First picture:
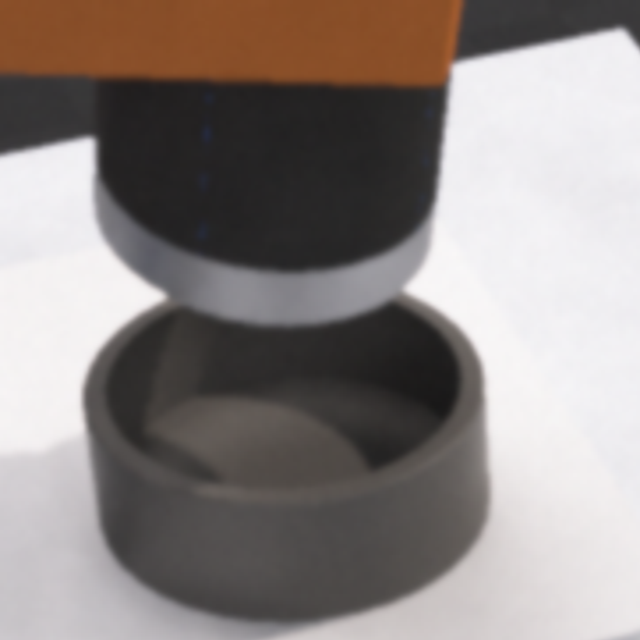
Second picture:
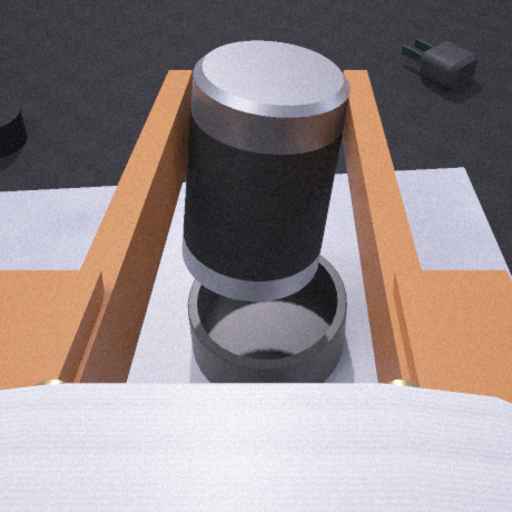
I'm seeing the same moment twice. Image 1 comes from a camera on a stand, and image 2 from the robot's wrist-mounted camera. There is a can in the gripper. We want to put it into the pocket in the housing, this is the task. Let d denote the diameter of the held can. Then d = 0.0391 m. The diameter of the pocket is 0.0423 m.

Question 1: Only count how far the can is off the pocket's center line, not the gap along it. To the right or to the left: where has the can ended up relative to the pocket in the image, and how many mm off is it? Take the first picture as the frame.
To the left, 0.6 mm
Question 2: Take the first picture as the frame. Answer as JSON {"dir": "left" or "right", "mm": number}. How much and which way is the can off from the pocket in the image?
{"dir": "left", "mm": 0.6}
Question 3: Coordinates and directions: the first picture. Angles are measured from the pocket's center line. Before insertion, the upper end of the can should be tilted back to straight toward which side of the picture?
Left
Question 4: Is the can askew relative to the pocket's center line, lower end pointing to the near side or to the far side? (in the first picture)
Far side
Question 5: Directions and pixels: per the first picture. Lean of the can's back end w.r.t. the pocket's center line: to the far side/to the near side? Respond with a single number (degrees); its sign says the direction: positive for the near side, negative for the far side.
6
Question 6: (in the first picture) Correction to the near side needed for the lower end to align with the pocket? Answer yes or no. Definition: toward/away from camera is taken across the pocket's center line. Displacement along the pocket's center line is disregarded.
Yes
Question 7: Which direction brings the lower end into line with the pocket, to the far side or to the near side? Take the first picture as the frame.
Near side
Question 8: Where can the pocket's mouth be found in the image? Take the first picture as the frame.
(284, 382)
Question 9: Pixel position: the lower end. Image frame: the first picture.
(263, 228)
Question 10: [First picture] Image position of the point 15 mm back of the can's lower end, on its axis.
(271, 116)
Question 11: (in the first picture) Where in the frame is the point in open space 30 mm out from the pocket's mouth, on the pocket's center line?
(261, 152)
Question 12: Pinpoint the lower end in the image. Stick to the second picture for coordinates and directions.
(250, 256)
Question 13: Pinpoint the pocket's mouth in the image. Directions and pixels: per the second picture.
(267, 297)
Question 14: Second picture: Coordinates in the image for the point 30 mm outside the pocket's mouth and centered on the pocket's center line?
(265, 226)
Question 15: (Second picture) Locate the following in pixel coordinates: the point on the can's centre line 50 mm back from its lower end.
(269, 104)
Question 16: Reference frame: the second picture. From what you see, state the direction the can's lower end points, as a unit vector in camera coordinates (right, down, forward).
[-0.12, 0.88, 0.45]
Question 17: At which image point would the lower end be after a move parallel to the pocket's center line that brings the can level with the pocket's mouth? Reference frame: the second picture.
(252, 296)
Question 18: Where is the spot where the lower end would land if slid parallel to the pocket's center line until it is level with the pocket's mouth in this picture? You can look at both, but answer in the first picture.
(276, 360)
